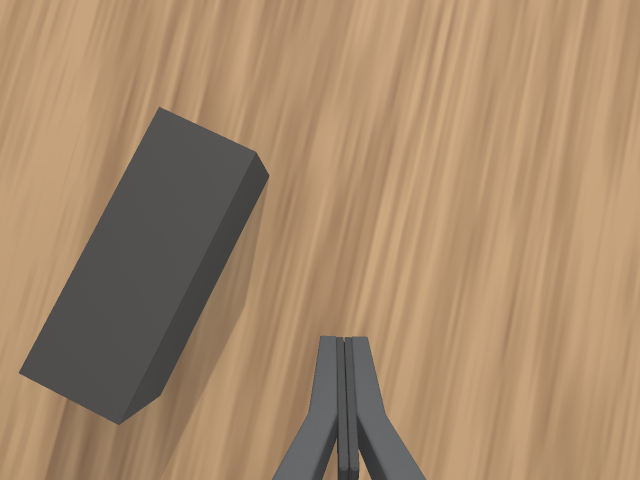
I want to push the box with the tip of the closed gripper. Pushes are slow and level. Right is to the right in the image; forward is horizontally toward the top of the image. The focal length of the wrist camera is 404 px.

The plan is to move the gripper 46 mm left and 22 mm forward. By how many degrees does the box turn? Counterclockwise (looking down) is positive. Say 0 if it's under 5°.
0

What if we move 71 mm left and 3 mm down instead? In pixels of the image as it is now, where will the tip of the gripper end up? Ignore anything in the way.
(87, 346)
